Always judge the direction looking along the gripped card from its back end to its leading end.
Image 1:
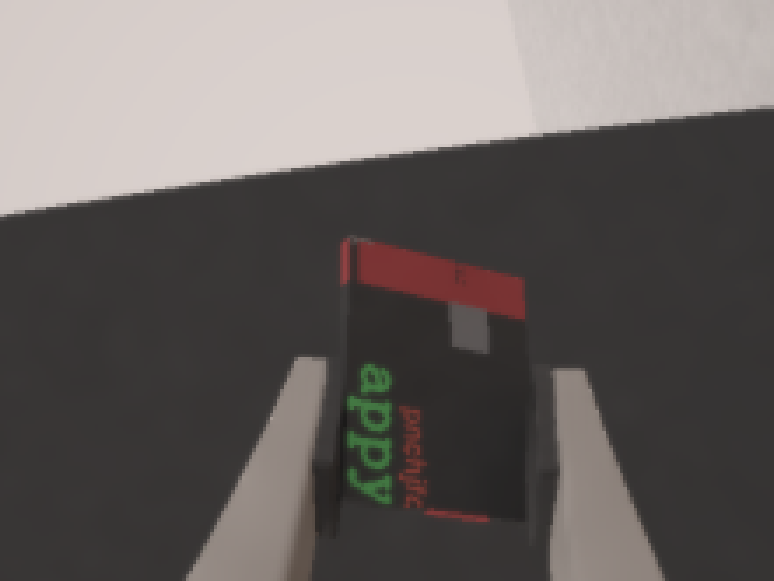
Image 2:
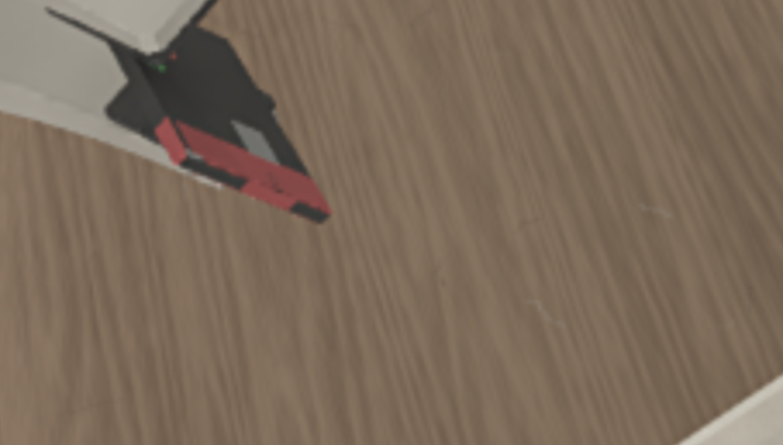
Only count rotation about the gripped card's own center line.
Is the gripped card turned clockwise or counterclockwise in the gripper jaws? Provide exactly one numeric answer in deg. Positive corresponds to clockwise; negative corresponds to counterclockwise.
27.5
